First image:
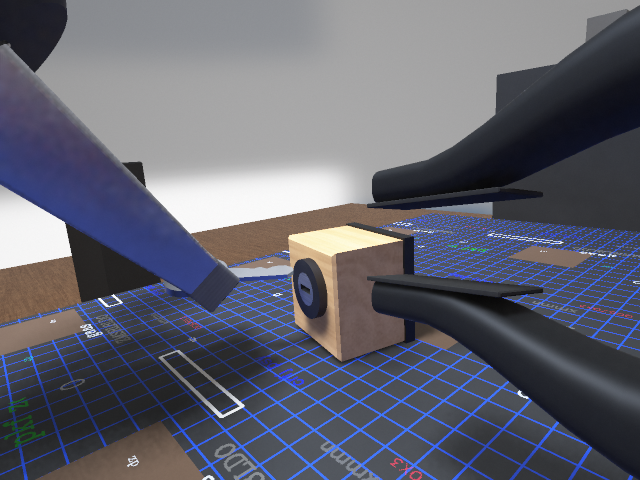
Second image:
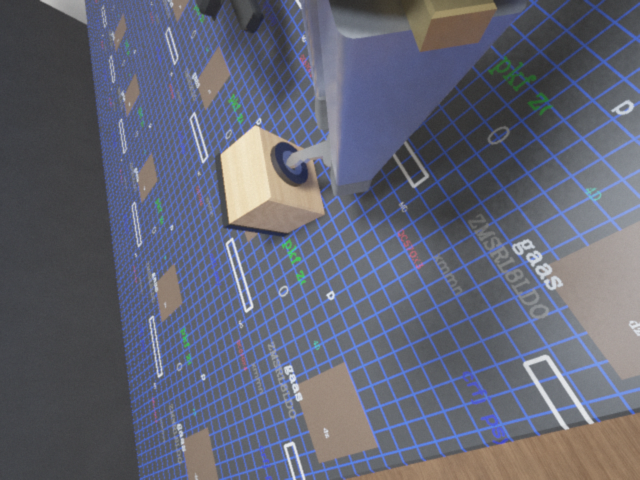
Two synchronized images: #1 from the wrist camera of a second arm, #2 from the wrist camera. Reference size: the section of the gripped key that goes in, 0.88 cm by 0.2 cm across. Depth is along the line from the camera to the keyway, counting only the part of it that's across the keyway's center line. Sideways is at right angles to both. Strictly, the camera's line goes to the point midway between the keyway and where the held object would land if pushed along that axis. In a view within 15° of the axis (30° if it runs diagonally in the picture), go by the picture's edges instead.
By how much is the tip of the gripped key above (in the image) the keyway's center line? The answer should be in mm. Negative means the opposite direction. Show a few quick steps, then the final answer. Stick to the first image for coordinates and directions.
Tip at (293, 270), keyway at (305, 289)
Gap along the axis ≈ 3.2 mm
Pushed straight in, it lands at (299, 269)
Its miss has a component of 20.4 px up in the image
Scale that way ≈ 2.28 px/mm
Offset = 20.4 / 2.28 = 8.9 mm
=> 8.9
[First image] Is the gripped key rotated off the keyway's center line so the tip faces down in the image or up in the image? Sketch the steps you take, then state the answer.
Tip at (293, 270)
20 mm back along its center line: (246, 273)
If it were straight, that would be at (249, 280)
The difference has a component of 7.1 px up in the image
At about 2.37 px/mm, that's 7.1 / 2.37 = 3.0 mm
Its rear end leans asin(3.0 / 20) = 9° that way, so its tip points down in the image
=> down
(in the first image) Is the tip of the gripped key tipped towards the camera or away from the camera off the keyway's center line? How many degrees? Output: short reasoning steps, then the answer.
If it were straight, the gripped key would be seen about 68° from end-on
It's seen about 82° from end-on
Its rear end leans 82 - 68 = 14° away from the camera, so its tip points towards the camera
=> towards, 14°
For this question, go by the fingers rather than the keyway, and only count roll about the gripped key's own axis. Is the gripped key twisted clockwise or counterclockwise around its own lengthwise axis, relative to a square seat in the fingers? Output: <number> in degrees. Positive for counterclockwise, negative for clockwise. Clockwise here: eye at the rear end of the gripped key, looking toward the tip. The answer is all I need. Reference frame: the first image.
-15
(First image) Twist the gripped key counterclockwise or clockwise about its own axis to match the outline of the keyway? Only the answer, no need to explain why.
counterclockwise
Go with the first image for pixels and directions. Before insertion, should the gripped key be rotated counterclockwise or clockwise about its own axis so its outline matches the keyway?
counterclockwise
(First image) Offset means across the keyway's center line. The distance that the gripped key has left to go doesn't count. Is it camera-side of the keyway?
No.
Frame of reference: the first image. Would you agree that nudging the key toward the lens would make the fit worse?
No
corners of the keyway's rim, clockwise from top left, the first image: (300, 283), (310, 289), (310, 295), (301, 289)
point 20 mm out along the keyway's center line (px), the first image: (262, 299)
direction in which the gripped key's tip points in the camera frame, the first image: [0.98, -0.04, 0.21]
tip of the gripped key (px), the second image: (287, 163)
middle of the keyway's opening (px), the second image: (292, 162)
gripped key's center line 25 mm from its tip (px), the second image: (322, 150)
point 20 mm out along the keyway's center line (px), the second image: (318, 145)
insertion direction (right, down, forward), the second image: [-0.75, 0.33, 0.57]
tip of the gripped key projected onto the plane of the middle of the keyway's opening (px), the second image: (283, 165)
